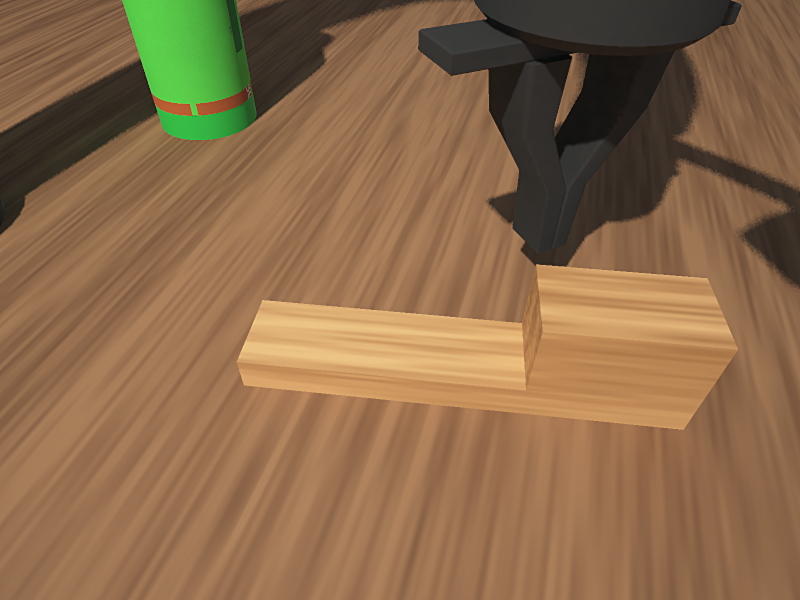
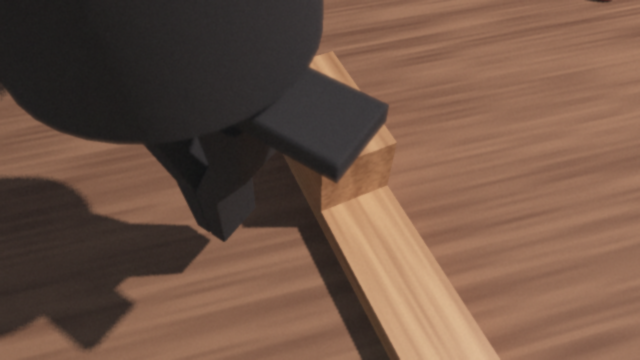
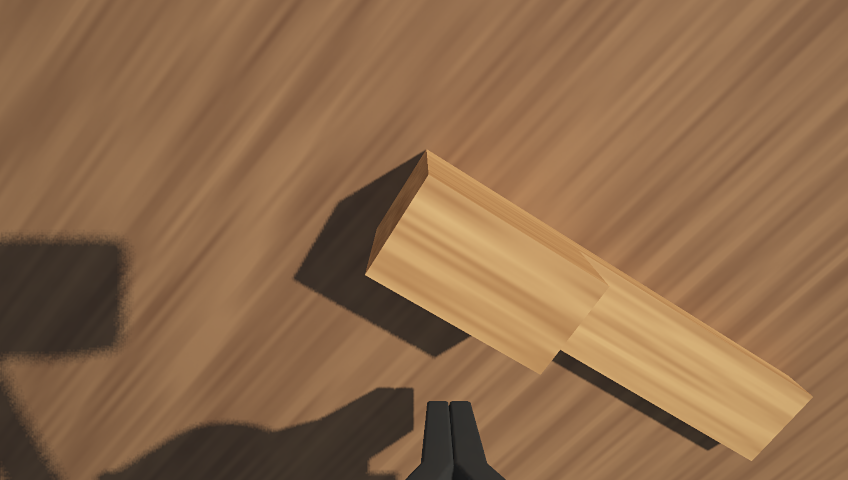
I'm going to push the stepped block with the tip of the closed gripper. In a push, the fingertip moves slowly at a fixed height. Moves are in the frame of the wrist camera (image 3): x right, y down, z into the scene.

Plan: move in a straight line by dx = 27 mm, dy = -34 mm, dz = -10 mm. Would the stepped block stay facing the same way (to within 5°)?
Yes.

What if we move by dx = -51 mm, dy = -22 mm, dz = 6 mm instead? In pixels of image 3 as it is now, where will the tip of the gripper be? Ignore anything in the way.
(285, 349)

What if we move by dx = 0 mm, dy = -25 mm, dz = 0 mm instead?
(448, 343)
